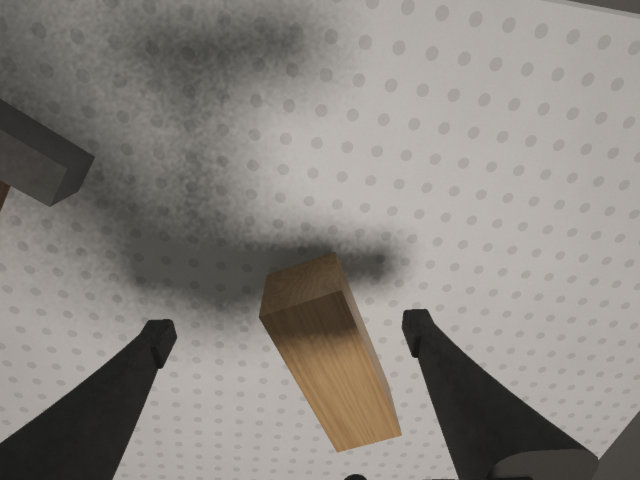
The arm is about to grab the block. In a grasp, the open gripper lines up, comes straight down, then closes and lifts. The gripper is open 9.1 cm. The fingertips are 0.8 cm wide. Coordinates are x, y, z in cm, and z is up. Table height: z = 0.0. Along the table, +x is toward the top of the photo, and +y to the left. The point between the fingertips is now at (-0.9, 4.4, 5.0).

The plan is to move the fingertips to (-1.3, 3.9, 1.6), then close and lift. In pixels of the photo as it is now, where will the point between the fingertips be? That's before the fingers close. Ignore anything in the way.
(303, 283)

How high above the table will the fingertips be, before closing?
1.6 cm

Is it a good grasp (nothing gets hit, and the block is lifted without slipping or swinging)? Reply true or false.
false
